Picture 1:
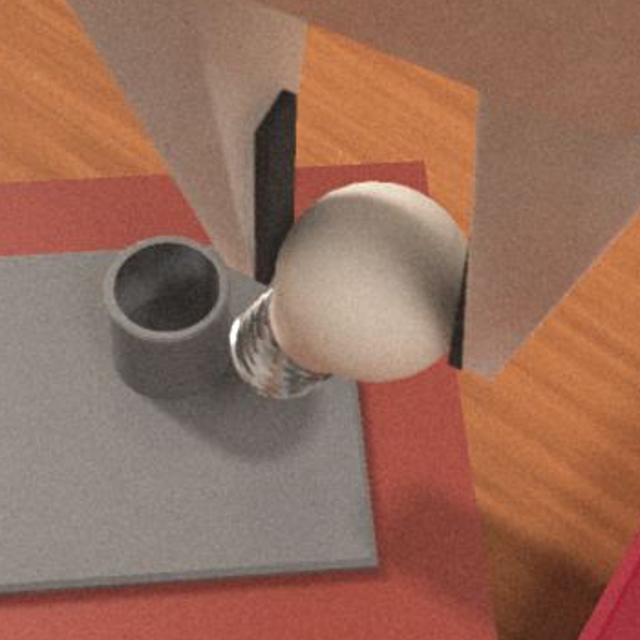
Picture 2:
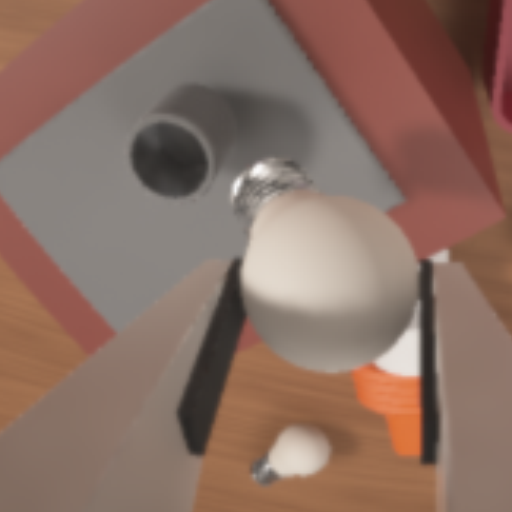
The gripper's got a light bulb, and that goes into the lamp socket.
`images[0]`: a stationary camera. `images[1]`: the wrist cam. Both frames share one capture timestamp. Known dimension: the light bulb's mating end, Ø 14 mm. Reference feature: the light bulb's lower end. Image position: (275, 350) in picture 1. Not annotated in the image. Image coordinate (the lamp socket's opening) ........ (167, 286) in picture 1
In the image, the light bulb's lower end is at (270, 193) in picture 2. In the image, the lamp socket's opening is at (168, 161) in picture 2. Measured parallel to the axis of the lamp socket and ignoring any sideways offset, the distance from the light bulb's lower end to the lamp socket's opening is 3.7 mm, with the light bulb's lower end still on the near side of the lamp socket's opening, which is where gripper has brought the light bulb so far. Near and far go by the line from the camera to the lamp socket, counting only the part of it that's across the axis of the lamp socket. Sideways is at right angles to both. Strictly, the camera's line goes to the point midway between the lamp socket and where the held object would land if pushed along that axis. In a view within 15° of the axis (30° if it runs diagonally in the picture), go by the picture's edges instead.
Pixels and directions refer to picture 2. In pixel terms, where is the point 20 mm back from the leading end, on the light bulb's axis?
(308, 251)

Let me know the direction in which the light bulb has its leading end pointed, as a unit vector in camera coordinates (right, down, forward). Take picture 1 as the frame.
[-0.43, 0.33, 0.84]

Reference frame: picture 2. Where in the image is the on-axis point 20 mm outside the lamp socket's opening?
(128, 215)

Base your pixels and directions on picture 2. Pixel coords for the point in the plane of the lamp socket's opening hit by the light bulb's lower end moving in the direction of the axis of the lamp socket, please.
(274, 183)

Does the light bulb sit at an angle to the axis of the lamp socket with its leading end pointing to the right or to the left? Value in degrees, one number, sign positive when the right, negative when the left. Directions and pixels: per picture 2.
-21.7

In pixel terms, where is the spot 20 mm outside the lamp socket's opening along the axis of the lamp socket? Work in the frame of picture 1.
(161, 202)

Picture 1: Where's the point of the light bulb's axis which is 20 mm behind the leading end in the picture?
(341, 305)

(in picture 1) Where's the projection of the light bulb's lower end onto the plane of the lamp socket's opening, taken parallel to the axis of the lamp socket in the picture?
(275, 364)

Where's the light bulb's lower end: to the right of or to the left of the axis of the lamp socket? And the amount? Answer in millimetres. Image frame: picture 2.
18.0 mm right

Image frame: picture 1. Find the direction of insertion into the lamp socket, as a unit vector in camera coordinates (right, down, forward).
[-0.04, 0.56, 0.83]
